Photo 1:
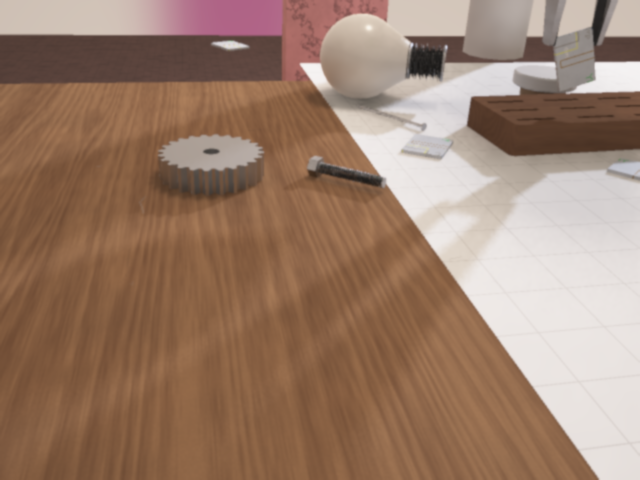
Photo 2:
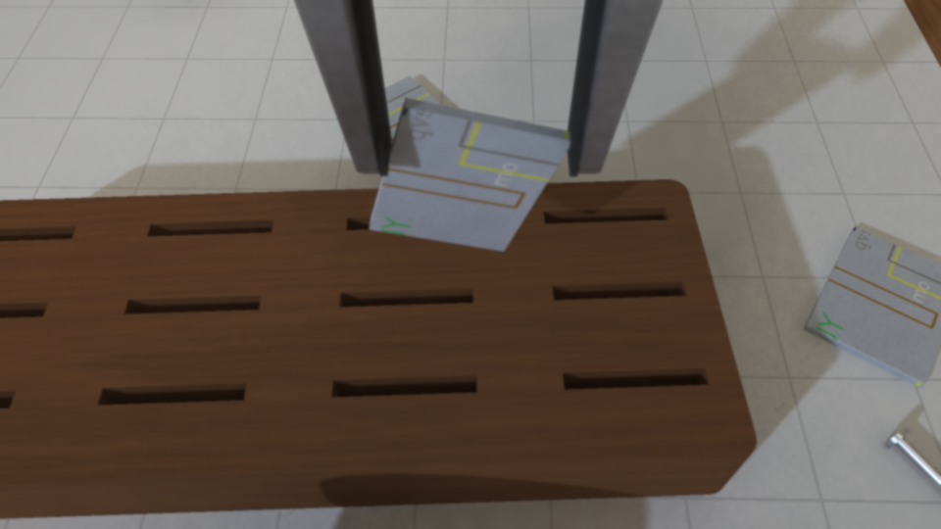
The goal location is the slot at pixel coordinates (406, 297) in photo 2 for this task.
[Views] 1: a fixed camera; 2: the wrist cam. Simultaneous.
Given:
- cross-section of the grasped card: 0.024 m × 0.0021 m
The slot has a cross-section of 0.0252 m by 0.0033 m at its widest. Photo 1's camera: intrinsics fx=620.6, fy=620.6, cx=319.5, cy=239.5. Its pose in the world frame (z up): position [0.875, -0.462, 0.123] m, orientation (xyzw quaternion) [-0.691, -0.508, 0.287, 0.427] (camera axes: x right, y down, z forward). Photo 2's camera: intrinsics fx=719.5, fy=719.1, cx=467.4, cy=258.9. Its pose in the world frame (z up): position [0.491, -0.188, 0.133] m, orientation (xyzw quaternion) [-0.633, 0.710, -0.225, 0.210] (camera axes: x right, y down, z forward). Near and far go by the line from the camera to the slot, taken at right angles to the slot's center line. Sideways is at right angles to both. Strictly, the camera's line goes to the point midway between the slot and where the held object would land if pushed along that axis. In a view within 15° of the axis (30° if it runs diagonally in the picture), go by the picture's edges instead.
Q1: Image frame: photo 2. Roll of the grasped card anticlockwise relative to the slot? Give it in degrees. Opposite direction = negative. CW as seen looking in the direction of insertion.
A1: -2.5
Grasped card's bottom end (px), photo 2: (438, 236)
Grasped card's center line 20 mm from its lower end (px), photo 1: (574, 53)
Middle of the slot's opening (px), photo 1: (577, 107)
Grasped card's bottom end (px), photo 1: (576, 85)

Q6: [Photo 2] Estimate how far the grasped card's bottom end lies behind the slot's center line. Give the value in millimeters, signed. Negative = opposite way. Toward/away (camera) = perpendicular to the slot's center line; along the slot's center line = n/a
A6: 2.4
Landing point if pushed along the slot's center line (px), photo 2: (441, 283)

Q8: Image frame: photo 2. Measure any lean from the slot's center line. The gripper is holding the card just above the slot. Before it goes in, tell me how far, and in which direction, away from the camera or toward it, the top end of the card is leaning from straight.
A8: 8.6 degrees, toward the camera
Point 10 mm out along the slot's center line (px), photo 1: (581, 92)
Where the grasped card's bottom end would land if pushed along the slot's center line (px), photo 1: (571, 109)

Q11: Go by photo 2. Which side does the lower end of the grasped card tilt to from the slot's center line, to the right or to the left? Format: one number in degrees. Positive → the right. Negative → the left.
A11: -14.9

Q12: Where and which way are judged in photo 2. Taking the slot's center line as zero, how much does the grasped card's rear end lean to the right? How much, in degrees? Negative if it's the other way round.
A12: 14.9
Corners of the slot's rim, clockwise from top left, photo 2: (340, 292), (472, 288), (473, 302), (339, 307)
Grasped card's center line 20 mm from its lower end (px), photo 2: (467, 170)

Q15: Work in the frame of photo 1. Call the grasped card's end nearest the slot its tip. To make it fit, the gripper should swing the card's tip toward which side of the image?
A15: Left

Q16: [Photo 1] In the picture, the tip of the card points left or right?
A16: right
